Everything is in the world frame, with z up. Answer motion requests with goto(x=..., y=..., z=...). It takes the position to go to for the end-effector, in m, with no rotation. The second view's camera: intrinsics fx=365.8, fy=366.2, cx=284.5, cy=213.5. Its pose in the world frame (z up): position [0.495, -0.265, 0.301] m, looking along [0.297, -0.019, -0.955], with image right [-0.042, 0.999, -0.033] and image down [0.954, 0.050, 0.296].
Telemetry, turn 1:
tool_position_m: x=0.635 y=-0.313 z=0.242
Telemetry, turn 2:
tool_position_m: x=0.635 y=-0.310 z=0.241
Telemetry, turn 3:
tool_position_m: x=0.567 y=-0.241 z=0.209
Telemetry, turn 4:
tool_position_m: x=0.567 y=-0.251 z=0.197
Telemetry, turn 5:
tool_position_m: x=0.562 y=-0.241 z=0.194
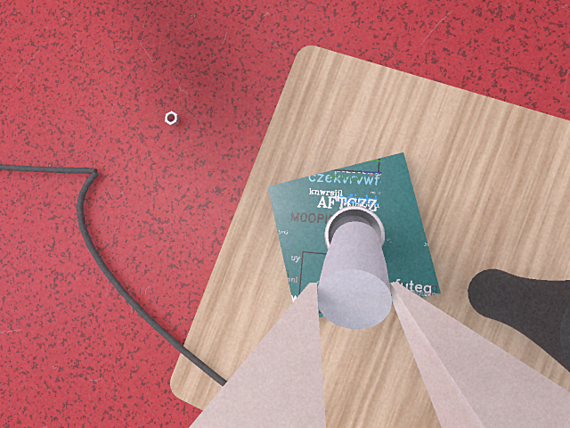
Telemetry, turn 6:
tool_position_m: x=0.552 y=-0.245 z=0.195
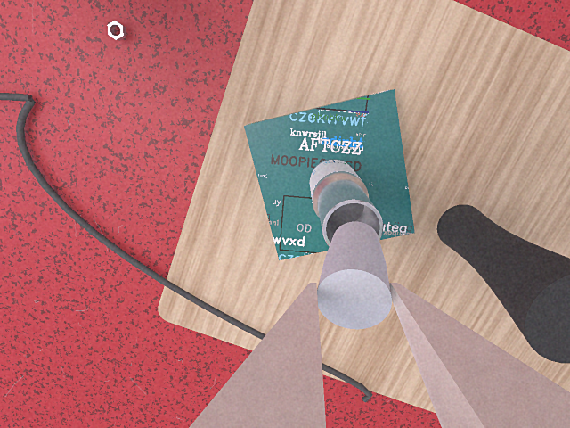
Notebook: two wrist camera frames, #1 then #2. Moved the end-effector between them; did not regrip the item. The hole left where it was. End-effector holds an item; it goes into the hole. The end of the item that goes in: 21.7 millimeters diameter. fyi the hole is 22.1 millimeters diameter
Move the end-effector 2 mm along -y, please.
goto(x=0.552, y=-0.247, z=0.195)
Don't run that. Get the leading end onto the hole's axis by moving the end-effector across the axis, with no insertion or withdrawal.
goto(x=0.549, y=-0.245, z=0.195)
